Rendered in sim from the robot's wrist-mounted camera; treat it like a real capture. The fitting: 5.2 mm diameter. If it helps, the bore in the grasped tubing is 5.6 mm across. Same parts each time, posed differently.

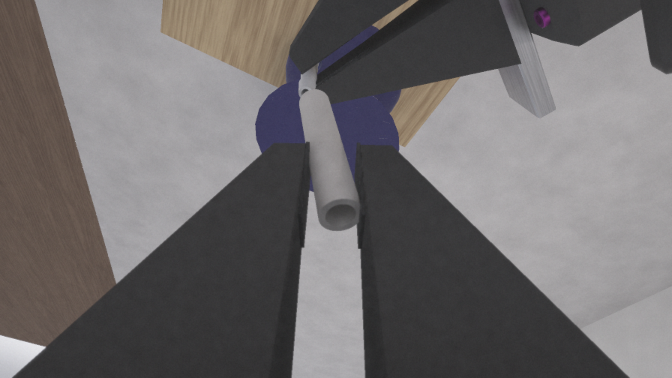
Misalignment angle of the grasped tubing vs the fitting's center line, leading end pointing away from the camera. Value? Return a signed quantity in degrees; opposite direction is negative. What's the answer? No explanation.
-3
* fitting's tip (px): (305, 93)
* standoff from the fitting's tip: 6.6 mm

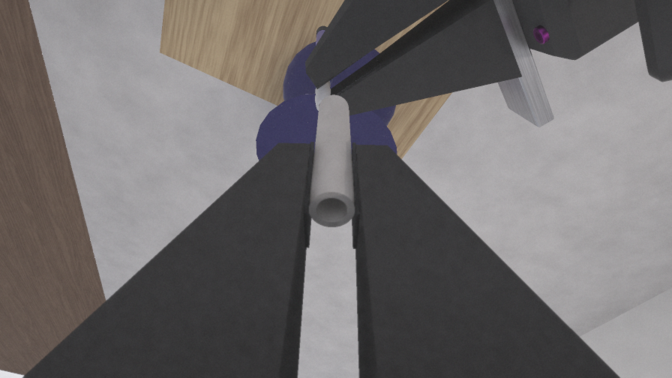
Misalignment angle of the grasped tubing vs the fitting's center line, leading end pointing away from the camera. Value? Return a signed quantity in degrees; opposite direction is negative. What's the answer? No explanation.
-3
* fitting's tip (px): (323, 106)
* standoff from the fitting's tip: 10.0 mm

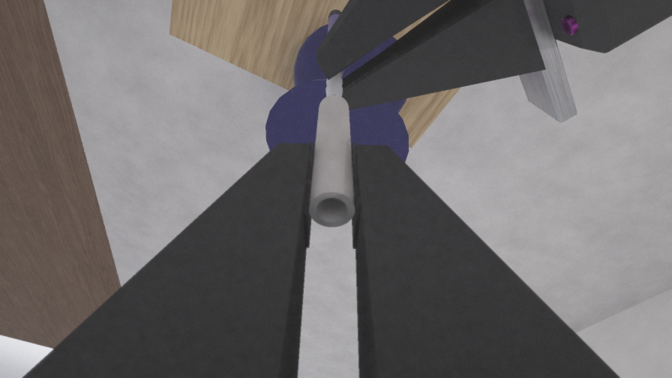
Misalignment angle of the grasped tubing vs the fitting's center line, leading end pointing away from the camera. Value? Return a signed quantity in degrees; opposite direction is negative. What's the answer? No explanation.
0
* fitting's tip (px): (334, 98)
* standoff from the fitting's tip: 7.0 mm

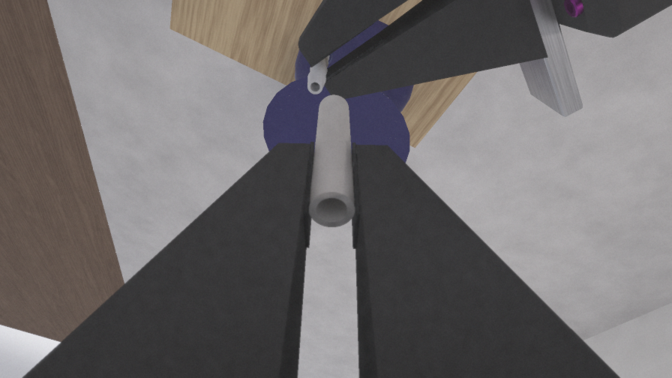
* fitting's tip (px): (315, 87)
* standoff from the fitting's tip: 1.0 mm

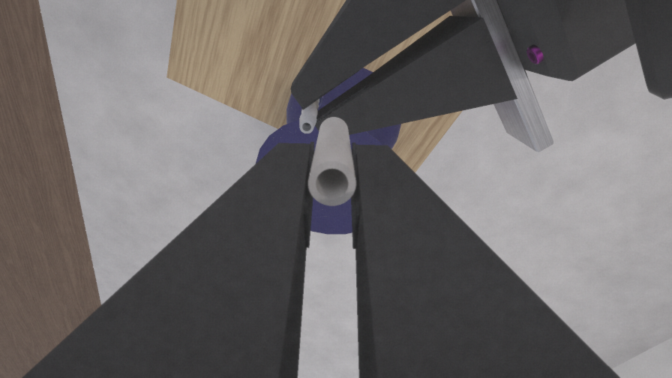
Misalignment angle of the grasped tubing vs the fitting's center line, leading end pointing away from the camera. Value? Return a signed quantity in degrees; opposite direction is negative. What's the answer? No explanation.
9
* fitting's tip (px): (306, 127)
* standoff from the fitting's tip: 2.2 mm
